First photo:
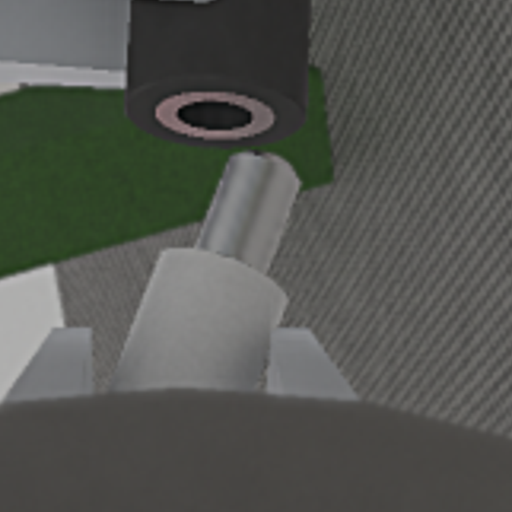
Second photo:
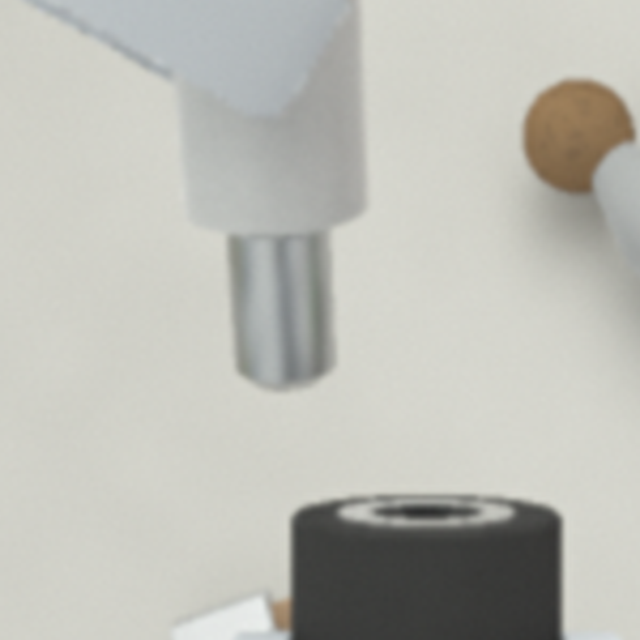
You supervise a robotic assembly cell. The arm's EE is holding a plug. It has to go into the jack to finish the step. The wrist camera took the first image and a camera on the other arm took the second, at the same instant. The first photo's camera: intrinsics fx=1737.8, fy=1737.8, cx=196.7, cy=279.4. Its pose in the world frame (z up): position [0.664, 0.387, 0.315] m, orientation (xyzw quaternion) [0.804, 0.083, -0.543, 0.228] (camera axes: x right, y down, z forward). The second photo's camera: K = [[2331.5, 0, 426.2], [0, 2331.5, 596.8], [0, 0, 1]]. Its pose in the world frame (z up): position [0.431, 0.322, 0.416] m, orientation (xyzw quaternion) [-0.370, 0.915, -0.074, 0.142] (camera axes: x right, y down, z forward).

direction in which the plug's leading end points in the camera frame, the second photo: [0.03, 0.89, 0.46]
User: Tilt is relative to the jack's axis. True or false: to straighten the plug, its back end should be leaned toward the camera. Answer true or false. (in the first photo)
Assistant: false
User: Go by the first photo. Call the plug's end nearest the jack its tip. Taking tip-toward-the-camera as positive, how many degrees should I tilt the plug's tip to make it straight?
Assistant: 2 degrees
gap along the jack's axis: 9.8 mm
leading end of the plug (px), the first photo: [268, 163]
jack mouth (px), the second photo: [426, 512]
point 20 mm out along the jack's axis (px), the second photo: [426, 249]
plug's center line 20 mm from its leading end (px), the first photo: [204, 330]
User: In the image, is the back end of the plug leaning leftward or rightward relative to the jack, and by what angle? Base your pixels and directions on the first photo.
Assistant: Leftward, 17°
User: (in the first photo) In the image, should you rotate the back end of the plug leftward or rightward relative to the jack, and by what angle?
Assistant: Rightward, 17°
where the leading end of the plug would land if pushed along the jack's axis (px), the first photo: [271, 79]
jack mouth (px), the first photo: [215, 115]
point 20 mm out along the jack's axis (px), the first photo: [205, 281]
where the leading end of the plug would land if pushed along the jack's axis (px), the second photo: [287, 501]
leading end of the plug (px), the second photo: [286, 378]
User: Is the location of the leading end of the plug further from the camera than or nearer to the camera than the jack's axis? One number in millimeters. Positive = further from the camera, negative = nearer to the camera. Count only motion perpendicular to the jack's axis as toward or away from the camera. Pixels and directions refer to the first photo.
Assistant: -11.0
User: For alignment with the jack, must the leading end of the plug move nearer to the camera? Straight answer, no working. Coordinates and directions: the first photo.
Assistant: no
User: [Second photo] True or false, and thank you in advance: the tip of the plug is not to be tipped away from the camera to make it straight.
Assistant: True
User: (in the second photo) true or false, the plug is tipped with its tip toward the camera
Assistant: false
